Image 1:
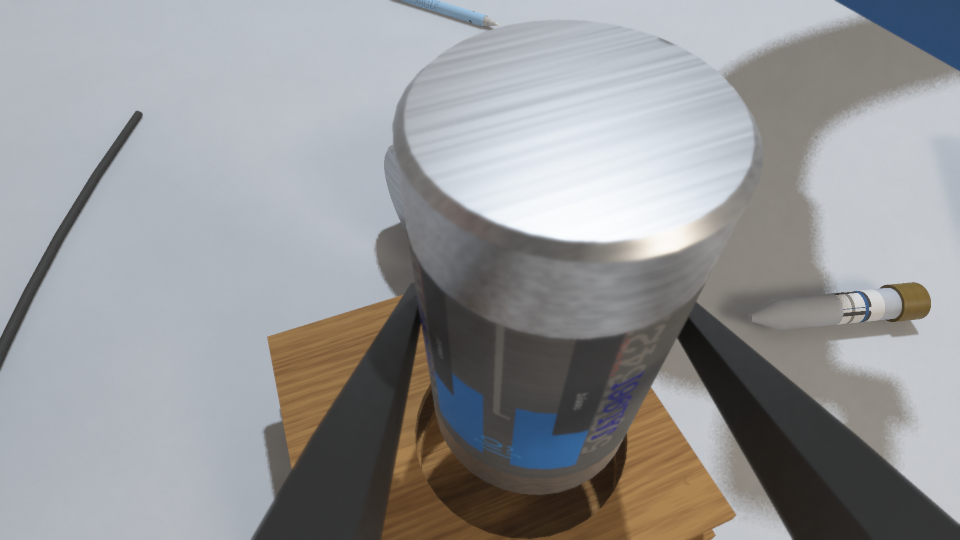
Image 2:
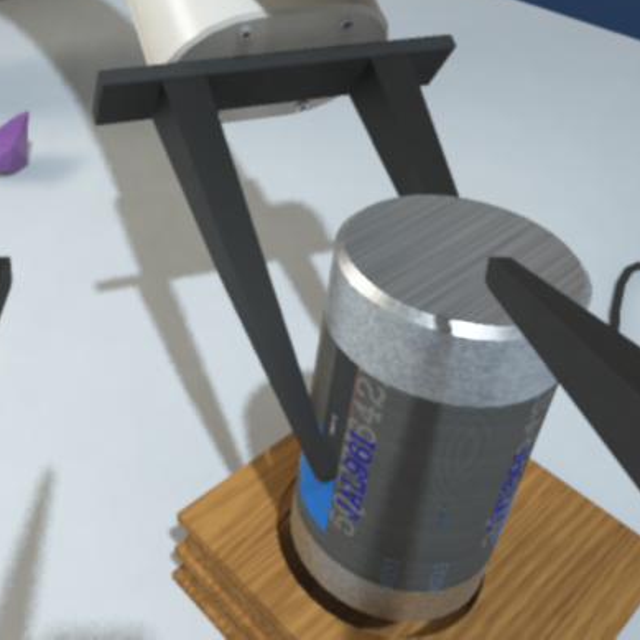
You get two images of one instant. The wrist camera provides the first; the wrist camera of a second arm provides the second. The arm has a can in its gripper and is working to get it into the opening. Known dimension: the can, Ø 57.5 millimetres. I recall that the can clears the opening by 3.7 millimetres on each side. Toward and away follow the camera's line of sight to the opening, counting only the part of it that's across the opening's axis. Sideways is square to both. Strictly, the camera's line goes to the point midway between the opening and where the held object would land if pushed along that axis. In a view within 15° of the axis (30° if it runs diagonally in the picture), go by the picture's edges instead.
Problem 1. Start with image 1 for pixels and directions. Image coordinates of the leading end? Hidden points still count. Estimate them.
[530, 398]
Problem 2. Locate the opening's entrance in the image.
[520, 426]
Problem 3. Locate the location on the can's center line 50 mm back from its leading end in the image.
[545, 305]
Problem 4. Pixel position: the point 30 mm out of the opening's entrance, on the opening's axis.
[525, 377]
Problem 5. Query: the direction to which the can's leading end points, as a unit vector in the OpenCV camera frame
[0.00, 0.60, 0.80]
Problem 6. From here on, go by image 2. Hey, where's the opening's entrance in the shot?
[378, 536]
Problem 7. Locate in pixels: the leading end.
[384, 536]
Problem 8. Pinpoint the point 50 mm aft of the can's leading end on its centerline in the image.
[415, 419]
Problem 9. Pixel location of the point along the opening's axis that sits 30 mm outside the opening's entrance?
[398, 477]
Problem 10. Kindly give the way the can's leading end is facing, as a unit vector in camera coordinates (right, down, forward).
[-0.02, 0.83, 0.55]
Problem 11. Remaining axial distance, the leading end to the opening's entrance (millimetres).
8.8 mm
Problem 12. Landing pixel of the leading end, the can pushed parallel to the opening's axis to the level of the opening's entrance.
[378, 552]
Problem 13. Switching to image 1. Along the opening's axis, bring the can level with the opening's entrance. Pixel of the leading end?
[528, 412]
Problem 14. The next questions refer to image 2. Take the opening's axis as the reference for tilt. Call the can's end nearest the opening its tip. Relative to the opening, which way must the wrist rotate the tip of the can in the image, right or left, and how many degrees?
Left, 3 degrees
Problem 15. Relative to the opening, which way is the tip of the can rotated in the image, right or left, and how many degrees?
Right, 3 degrees
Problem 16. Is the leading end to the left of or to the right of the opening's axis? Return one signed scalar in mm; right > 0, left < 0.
1.6
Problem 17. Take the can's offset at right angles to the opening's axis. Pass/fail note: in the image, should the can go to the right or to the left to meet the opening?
To the left
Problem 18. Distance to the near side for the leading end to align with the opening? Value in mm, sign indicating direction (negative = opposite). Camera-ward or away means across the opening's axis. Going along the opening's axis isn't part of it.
-5.5
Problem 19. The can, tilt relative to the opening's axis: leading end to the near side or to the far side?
Near side
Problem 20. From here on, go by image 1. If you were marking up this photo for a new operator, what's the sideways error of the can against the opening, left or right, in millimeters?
Right, 2.0 mm
